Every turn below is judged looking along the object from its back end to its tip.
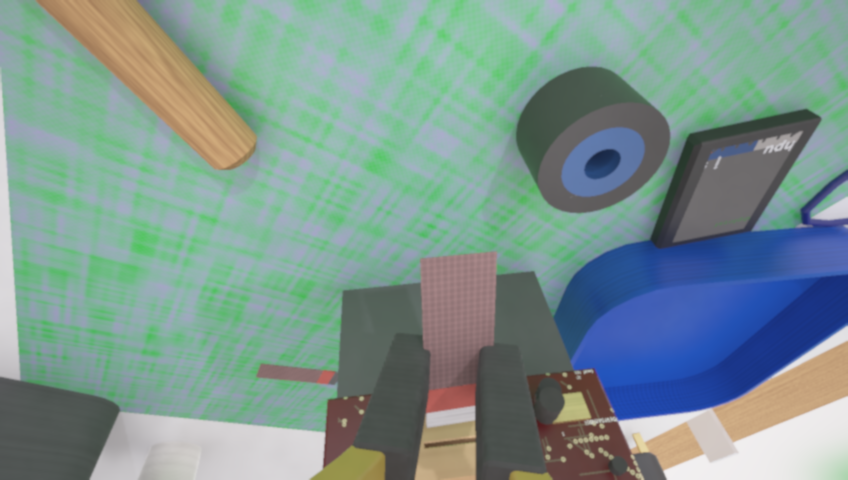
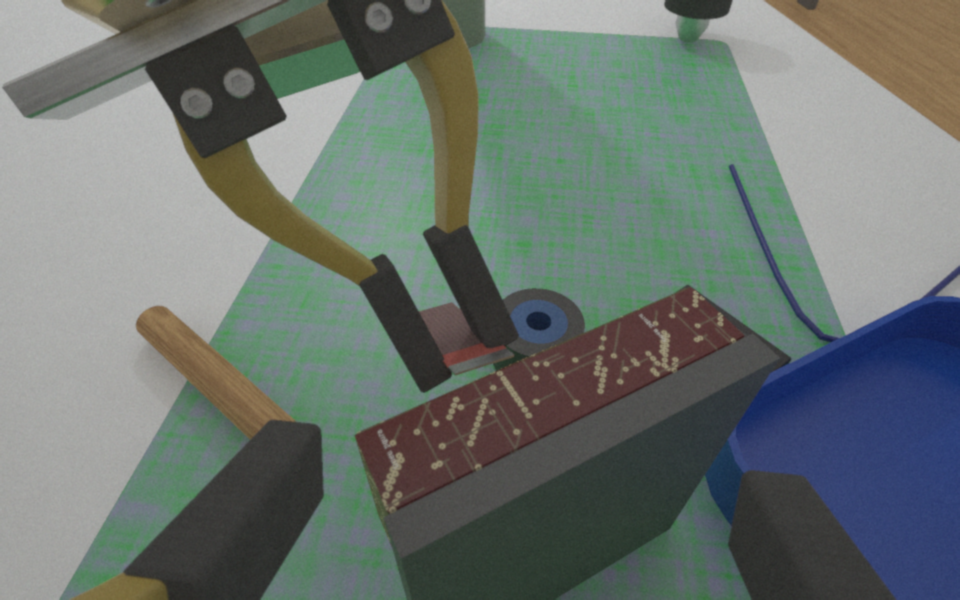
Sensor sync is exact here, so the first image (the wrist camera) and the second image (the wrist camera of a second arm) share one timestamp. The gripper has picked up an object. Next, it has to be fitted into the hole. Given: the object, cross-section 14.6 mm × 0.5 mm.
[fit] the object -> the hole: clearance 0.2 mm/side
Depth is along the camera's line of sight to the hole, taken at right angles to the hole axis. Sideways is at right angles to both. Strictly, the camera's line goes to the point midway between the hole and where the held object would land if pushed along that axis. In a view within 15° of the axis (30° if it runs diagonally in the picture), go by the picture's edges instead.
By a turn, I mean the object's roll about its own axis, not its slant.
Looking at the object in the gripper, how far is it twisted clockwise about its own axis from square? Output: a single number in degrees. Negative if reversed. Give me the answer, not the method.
-16.7
